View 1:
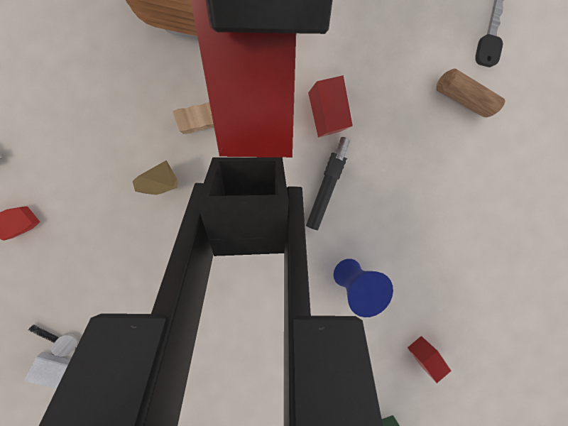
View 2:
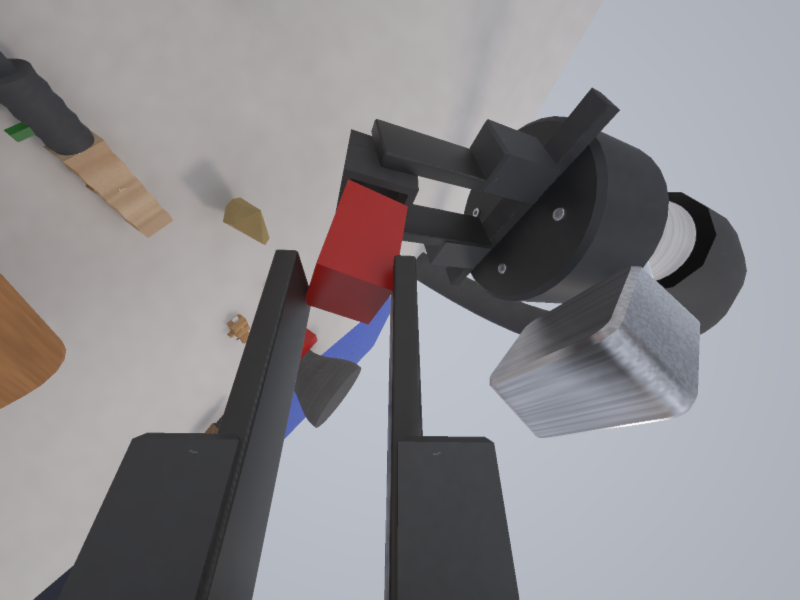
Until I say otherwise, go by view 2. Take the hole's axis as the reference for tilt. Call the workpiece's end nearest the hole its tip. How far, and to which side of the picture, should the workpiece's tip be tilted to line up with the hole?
7.0° to the left
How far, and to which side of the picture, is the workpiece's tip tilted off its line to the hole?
7.0° to the right
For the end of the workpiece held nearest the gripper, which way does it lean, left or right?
left
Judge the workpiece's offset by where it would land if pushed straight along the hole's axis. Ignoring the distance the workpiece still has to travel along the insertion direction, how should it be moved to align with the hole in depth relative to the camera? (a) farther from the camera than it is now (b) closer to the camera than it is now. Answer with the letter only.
a
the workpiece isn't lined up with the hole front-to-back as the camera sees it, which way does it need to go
back, away from the camera
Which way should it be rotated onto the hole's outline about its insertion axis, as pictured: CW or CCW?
CCW
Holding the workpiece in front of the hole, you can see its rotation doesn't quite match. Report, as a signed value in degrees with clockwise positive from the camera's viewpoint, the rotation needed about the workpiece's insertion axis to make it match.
-5.5 degrees
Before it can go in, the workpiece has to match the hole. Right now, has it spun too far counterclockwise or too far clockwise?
clockwise
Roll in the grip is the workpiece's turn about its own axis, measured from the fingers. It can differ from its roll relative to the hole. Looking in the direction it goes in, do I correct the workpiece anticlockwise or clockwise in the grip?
anticlockwise
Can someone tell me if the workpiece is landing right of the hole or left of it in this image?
It's landing left of it.
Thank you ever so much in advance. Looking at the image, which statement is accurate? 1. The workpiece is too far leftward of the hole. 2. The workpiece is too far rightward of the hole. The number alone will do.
1
